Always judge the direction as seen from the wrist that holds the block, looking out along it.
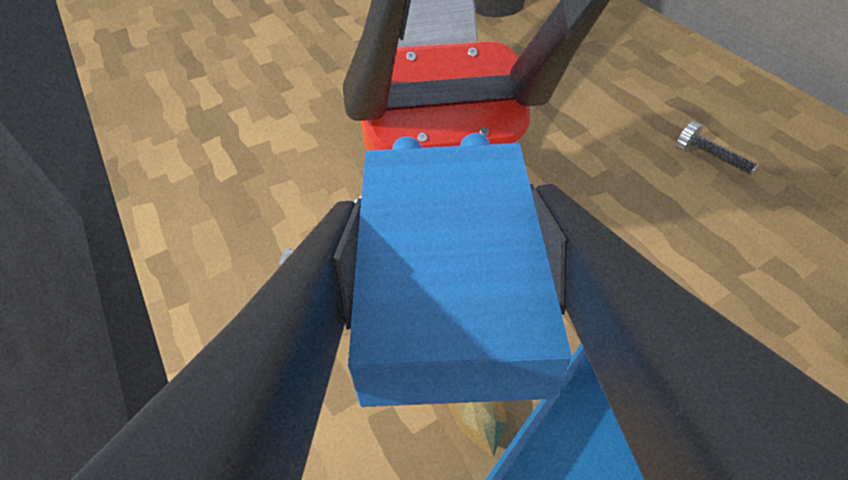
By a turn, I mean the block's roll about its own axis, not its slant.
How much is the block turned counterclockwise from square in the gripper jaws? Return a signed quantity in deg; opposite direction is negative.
-2.5

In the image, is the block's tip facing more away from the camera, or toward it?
Away
